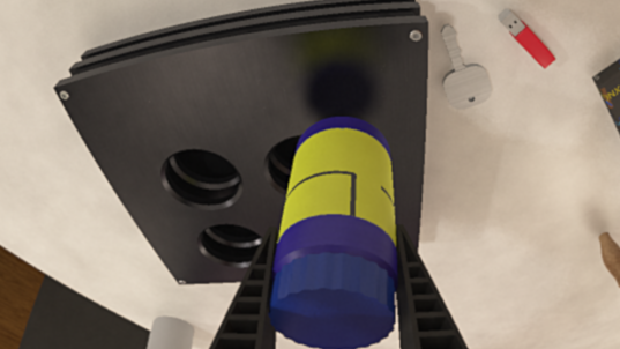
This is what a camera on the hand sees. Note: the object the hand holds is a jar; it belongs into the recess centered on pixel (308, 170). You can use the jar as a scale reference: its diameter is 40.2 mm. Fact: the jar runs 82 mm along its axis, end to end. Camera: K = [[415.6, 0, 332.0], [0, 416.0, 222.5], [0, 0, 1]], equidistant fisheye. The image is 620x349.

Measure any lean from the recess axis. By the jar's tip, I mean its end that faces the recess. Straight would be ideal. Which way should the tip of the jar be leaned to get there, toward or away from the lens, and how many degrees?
Toward the lens, 3°

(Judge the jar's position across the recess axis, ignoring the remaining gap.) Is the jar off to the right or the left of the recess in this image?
The right

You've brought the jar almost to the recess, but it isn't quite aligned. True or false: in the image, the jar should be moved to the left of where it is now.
True

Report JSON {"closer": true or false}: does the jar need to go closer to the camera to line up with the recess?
{"closer": false}

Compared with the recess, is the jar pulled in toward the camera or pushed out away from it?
Pulled in

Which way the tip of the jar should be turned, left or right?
It should be turned to the left.

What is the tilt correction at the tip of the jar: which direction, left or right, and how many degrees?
Left, 4°
